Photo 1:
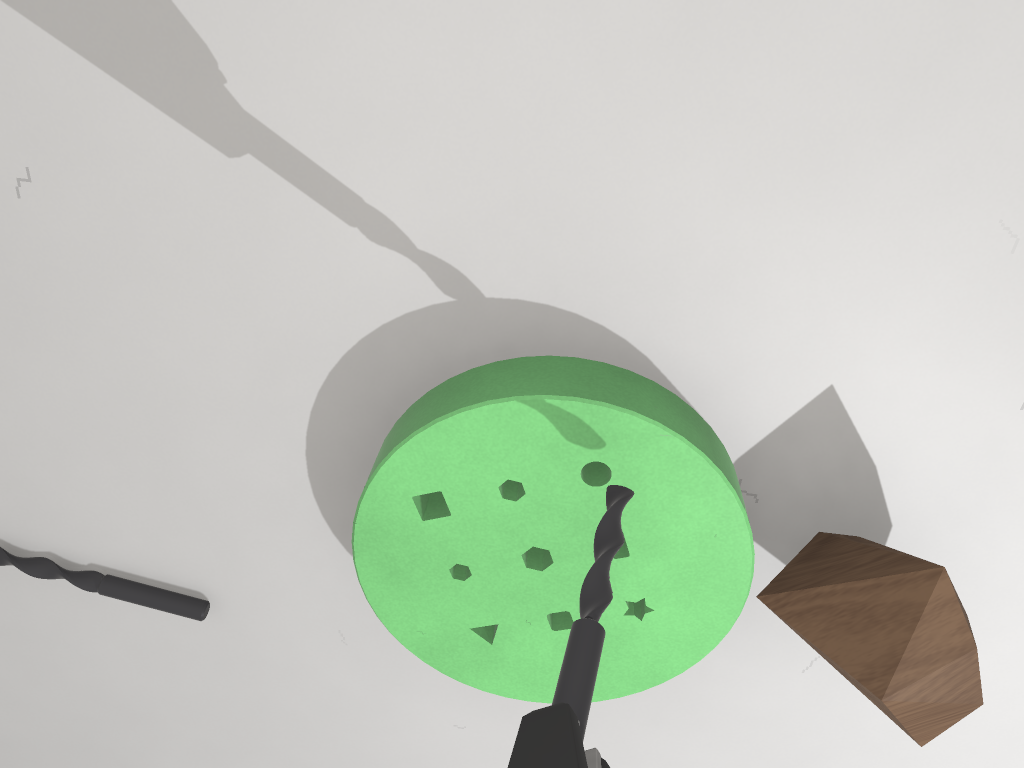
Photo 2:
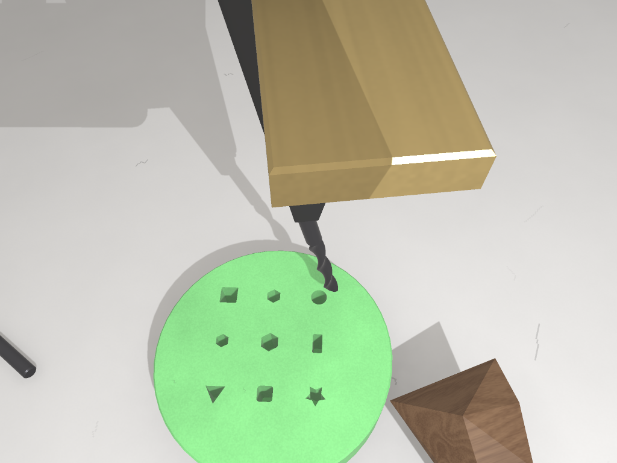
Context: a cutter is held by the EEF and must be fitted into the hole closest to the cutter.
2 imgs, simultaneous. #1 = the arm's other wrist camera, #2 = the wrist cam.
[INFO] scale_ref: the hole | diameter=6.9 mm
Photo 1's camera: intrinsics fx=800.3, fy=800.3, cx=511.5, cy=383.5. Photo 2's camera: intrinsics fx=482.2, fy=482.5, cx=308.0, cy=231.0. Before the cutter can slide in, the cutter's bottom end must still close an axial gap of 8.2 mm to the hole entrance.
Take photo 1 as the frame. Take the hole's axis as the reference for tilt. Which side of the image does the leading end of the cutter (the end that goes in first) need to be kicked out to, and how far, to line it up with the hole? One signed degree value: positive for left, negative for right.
10°
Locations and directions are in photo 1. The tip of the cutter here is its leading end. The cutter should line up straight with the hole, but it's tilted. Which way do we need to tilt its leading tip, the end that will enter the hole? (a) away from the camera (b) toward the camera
a
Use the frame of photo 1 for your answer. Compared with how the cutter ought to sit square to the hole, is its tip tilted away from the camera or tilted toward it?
Toward it
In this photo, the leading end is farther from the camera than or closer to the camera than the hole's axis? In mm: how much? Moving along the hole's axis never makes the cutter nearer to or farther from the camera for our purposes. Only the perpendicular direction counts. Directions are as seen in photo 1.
2 mm closer
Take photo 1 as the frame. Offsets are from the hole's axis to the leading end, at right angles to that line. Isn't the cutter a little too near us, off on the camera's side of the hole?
Yes
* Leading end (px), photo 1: (620, 490)
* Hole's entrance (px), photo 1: (596, 474)
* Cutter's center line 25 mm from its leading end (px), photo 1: (601, 573)
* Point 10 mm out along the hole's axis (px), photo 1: (596, 501)
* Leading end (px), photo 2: (331, 288)
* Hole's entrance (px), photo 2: (318, 297)
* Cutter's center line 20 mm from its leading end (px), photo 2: (323, 265)
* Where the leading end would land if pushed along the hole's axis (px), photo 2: (331, 296)
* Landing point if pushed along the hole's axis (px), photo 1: (619, 468)
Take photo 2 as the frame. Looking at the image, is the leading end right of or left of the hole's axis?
Right
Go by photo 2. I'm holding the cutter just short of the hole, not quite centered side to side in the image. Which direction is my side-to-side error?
Rightward.
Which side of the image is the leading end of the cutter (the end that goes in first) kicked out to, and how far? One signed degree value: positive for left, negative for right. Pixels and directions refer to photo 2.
-10°
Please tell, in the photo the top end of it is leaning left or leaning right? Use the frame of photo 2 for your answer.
left
